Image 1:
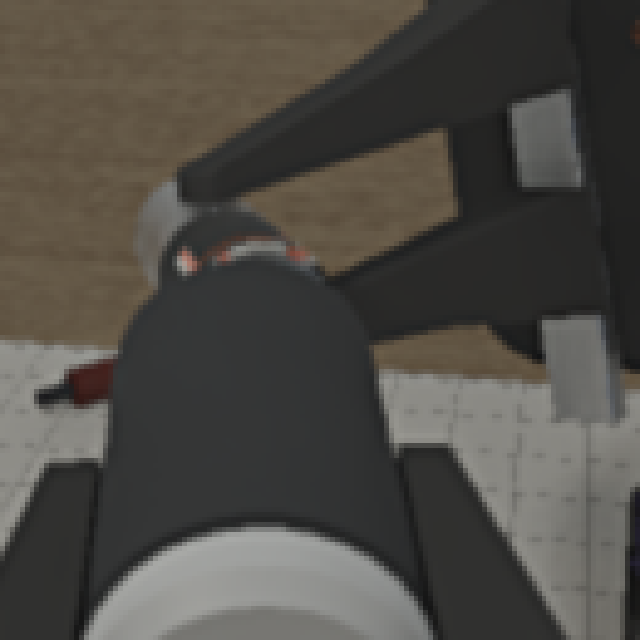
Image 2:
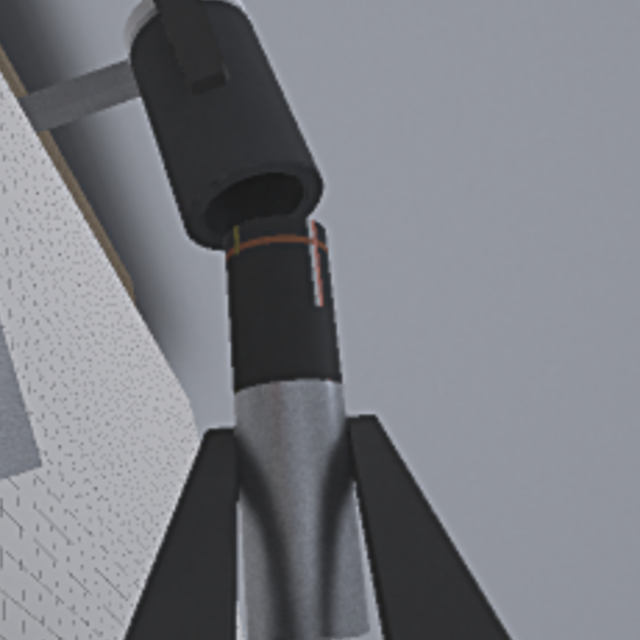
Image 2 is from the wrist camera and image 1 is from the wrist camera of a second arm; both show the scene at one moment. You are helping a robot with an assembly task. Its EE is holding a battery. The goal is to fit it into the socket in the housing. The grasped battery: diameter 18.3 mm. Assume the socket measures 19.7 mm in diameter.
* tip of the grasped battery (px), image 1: x=263, y=325
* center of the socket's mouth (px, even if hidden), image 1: x=244, y=375
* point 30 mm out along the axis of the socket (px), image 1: x=239, y=252
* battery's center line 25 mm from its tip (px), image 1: x=231, y=284
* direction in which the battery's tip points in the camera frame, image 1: [0.16, 0.03, -0.99]
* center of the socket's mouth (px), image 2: x=255, y=209
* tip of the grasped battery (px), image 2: x=275, y=234
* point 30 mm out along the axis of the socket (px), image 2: x=310, y=348
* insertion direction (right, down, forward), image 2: [-0.33, -0.78, 0.53]
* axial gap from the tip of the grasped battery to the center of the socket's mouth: 8.0 mm
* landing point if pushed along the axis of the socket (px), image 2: x=261, y=200
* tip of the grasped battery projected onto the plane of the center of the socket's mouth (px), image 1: x=266, y=362
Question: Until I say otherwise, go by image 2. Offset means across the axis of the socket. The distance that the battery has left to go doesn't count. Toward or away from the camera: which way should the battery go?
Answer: Away from the camera
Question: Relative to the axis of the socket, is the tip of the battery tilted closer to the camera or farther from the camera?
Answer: closer
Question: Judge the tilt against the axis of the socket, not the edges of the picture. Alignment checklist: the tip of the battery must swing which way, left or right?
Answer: left
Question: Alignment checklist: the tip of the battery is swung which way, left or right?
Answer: right
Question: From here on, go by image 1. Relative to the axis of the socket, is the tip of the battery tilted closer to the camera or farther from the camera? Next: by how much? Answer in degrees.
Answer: 15° closer
